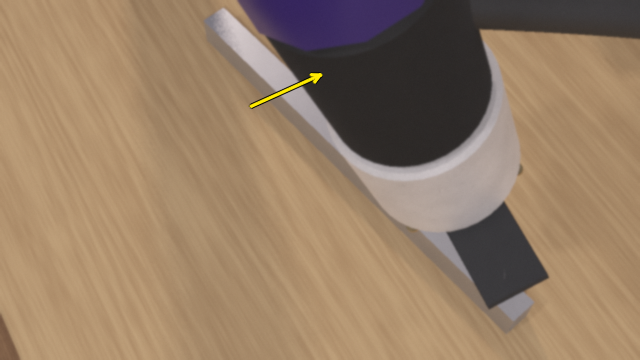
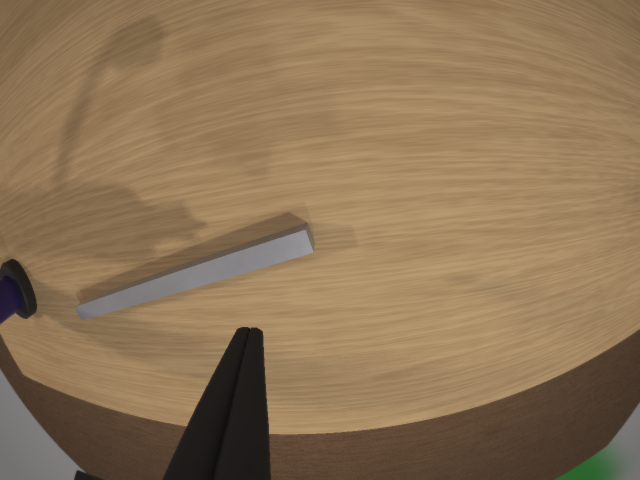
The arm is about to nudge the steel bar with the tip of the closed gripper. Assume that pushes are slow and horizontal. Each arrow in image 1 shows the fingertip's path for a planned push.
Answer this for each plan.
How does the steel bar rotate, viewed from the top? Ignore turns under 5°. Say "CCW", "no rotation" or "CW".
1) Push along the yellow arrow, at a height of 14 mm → CW
